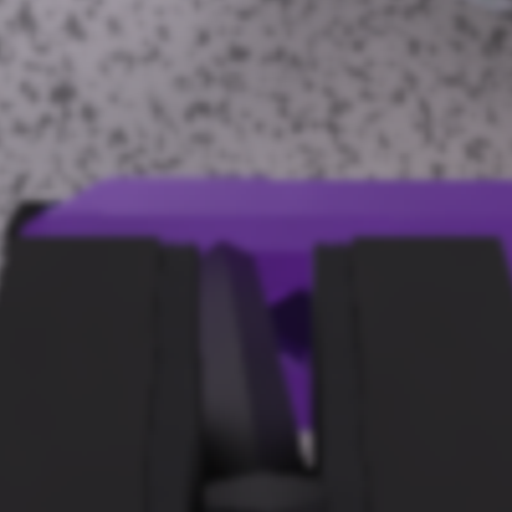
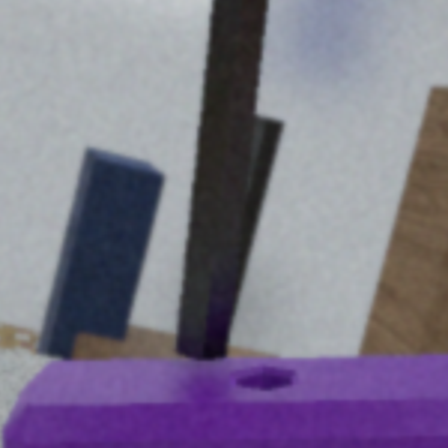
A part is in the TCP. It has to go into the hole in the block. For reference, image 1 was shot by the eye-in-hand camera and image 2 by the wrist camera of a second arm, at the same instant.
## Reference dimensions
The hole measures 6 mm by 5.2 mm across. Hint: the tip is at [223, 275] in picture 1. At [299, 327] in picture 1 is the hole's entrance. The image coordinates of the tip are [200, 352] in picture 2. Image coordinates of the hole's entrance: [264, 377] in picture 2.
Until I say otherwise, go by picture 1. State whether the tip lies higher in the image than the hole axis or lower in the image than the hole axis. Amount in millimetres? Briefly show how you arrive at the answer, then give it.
Tip at [223, 275], hole at [299, 327]
Gap along the axis ≈ 1.2 mm
Pushed straight in, it lands at [225, 273]
Its miss has a component of 53.1 px up in the image
Scale that way ≈ 12.78 px/mm
Offset = 53.1 / 12.78 = 4.2 mm
So: higher, 4.2 mm
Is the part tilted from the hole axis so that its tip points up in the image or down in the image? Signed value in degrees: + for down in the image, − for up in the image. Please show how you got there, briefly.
Tip at [223, 275]
50 mm back along its center line: [248, 438]
If it were straight, that would be at [136, 411]
The difference has a component of 27.3 px down in the image
At about 19.16 px/mm, that's 27.3 / 19.16 = 1.4 mm
Its rear end leans asin(1.4 / 50) = 2° that way, so its tip points up in the image
So: -2
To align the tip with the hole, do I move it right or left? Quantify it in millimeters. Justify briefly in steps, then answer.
Tip at [223, 275], hole at [299, 327]
Gap along the axis ≈ 1.2 mm
Pushed straight in, it lands at [225, 273]
Its miss has a component of 74.8 px left
Scale that way ≈ 12.7 px/mm
Offset = 74.8 / 12.7 = 5.9 mm
So: right, 5.9 mm
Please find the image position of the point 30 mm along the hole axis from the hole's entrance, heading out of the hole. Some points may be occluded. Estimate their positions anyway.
[274, 407]
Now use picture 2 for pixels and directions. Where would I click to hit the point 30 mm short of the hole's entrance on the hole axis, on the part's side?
[264, 45]
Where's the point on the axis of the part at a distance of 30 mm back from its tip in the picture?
[236, 33]
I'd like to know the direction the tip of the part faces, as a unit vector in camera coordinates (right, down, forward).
[-0.12, 0.97, 0.21]
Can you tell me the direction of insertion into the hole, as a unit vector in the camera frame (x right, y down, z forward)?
[0.00, 0.98, 0.19]
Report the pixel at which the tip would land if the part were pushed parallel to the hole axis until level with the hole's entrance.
[200, 364]
